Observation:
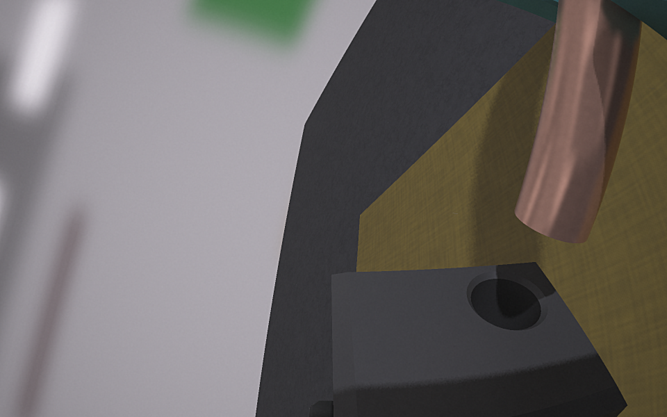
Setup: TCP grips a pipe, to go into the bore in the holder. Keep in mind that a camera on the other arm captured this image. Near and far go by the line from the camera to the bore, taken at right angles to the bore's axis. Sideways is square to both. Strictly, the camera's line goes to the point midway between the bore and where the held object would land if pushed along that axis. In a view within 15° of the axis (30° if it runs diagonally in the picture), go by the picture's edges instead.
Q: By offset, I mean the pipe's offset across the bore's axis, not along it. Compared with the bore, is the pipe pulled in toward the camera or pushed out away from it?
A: Pushed out
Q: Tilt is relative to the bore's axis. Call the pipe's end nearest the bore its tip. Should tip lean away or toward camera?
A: away
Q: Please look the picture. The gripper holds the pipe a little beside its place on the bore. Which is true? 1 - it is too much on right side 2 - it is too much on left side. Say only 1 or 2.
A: 1
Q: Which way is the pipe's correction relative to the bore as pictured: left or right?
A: Left
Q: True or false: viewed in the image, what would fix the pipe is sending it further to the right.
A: False
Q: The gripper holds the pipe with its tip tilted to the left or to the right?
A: The tip is tilted to the left.
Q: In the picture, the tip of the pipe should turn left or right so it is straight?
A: right
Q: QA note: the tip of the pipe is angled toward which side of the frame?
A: Left
